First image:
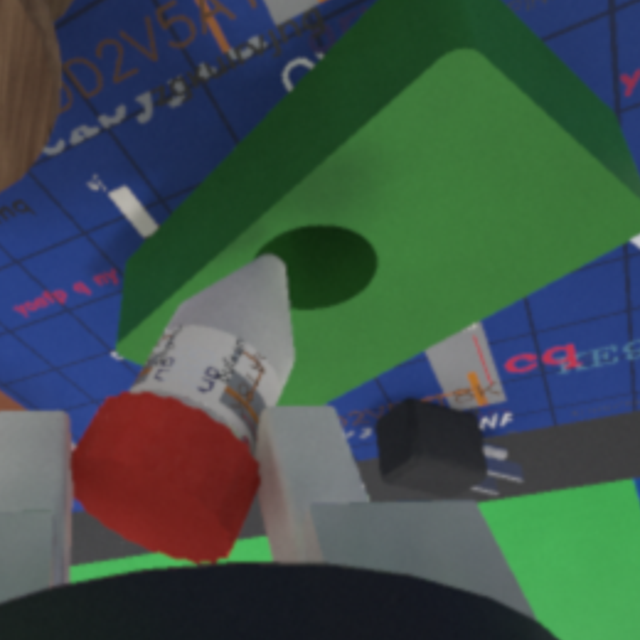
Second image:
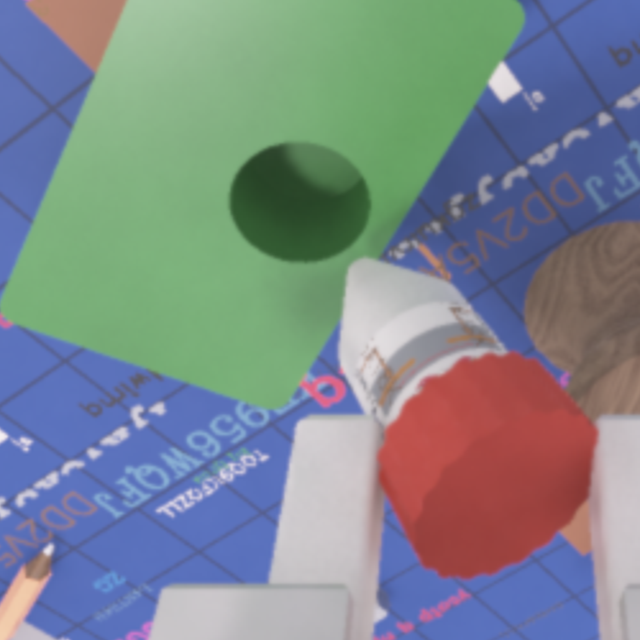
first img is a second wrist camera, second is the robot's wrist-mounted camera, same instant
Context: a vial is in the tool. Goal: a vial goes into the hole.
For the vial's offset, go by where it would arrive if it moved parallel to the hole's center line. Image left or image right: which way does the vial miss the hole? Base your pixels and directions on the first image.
Image left
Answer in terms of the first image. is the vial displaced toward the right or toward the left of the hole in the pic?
toward the left
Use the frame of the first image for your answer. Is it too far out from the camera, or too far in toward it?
Too far in toward the camera, 12.9 mm.
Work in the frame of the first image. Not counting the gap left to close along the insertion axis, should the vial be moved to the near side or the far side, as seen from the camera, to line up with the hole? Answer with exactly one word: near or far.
far
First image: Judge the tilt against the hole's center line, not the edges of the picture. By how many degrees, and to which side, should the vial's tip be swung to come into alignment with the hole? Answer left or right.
20 degrees, left
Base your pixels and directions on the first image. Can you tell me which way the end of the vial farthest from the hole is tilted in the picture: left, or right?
Left
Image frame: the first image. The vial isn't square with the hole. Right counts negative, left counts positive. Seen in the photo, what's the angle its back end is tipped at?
20°
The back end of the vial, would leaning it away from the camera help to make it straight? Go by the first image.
Yes
